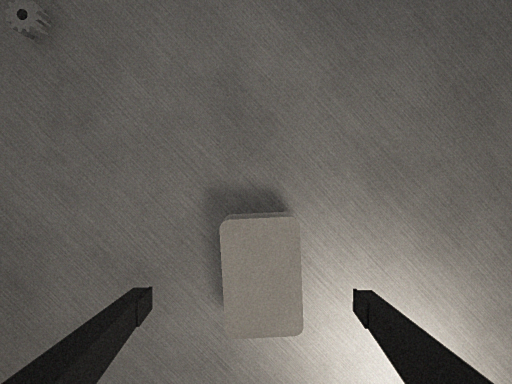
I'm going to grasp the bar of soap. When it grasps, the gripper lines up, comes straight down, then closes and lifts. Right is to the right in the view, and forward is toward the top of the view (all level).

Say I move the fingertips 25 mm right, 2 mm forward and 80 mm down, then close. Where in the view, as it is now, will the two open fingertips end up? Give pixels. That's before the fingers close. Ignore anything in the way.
[226, 246] and [351, 247]

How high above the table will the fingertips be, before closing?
13 mm

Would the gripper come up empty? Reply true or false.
true

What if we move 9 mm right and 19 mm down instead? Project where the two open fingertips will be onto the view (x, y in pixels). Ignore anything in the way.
[183, 281] and [358, 283]

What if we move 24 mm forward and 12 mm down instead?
[160, 235] and [345, 237]
